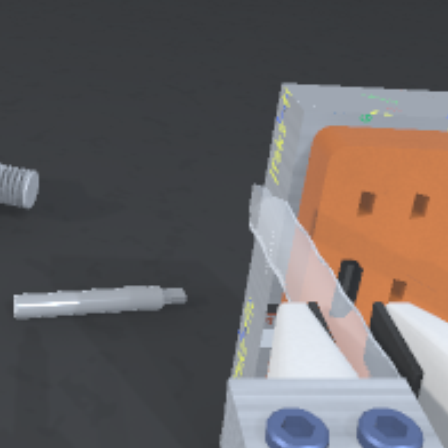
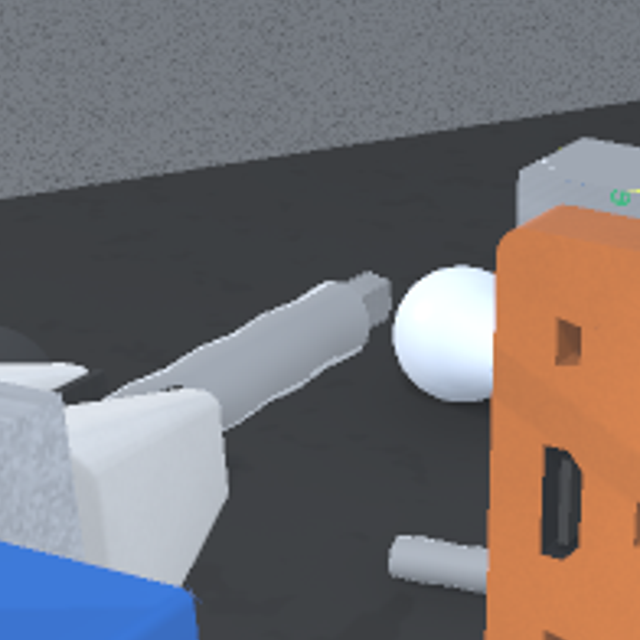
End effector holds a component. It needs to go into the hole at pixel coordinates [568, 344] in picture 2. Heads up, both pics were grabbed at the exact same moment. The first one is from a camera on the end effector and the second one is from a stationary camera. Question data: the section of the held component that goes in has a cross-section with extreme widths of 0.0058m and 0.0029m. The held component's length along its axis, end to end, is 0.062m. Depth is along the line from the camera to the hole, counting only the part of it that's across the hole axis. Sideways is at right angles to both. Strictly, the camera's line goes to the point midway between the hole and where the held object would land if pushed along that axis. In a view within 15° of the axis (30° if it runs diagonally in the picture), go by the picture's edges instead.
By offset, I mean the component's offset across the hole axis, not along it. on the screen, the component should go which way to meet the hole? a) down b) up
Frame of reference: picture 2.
a
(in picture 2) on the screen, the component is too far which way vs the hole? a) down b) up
b
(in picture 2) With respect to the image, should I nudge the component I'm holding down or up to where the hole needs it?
down
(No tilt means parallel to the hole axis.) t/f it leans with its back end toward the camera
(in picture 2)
true
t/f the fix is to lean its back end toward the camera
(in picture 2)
false
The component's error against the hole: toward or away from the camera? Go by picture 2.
Away
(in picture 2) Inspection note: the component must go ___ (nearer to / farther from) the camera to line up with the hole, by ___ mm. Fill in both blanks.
Nearer to, 17 mm
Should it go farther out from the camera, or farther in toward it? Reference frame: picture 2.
Farther in toward the camera, 17 mm.
